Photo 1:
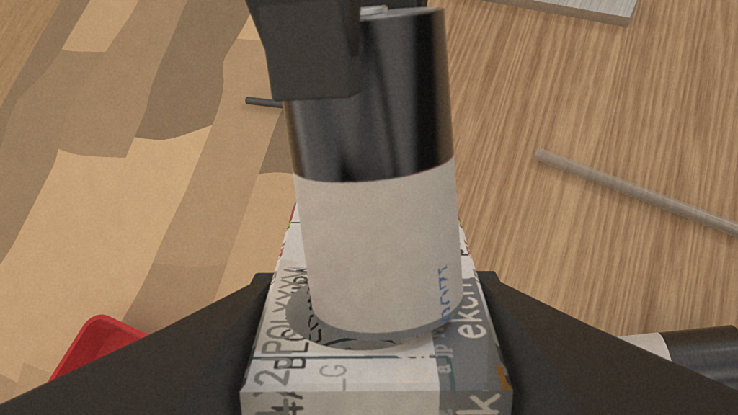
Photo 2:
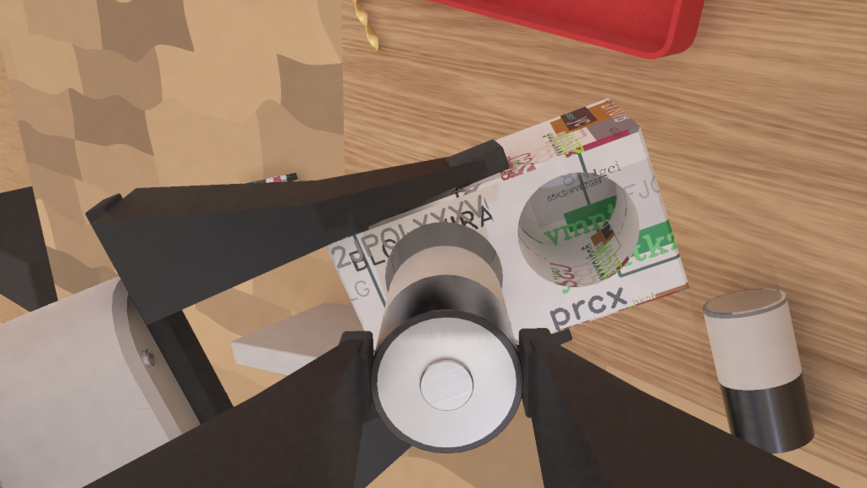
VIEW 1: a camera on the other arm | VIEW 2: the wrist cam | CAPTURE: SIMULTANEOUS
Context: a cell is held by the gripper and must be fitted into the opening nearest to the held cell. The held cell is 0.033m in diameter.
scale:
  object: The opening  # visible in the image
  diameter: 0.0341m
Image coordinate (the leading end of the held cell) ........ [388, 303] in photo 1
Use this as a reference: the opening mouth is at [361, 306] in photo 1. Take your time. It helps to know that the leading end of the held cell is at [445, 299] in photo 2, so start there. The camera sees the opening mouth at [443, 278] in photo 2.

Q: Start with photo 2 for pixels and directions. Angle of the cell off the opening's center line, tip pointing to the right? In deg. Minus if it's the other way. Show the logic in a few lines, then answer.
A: Tip at [445, 299]
50 mm back along its center line: [446, 364]
If it were straight, that would be at [440, 386]
The difference has a component of 4.7 px to the right
At about 4.38 px/mm, that's 4.7 / 4.38 = 1.1 mm
Its back end leans asin(1.1 / 50) = 1° that way, so its tip points to the left
Final answer: -1
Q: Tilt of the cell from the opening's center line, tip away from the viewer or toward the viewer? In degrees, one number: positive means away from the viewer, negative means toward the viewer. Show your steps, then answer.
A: If it were straight, the cell would be seen about 23° from end-on
It's seen about 17° from end-on
Its back end leans 23 - 17 = 6° toward the viewer, so its tip points away from the viewer
Final answer: 6
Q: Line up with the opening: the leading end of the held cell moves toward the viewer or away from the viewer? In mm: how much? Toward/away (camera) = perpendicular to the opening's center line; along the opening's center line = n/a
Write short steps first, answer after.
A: Photo 2: tip at [445, 299], opening at [443, 278]
Photo 1: tip at [388, 303], opening at [361, 306]
Let g be the gap along the axis, d the offset away from photo 2's camera, and s the offset to the right in photo 2
s ≈ 0.7 mm
In photo 2 it looks 6.2 mm out along the axis: 0.37 g + 0.93 d = 6.2
In photo 1 it looks 0.6 mm out along the axis: 0.86 g - 0.22 d + 0.46 s = 0.6
Solving: g = 1.8 mm, d = 5.9 mm
Final answer: Toward, 5.9 mm
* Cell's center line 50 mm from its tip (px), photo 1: [363, 73]
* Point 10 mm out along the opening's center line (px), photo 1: [361, 266]
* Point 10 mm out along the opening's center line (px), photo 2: [443, 291]
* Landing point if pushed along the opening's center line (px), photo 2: [445, 297]
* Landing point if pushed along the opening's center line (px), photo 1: [388, 310]
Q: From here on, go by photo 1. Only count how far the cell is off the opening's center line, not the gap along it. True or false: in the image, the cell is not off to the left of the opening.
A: True
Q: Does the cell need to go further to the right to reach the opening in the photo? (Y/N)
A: N
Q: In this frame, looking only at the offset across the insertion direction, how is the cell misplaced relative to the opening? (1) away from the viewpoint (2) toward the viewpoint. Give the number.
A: 2
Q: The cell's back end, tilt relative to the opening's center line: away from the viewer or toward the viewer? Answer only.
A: Away
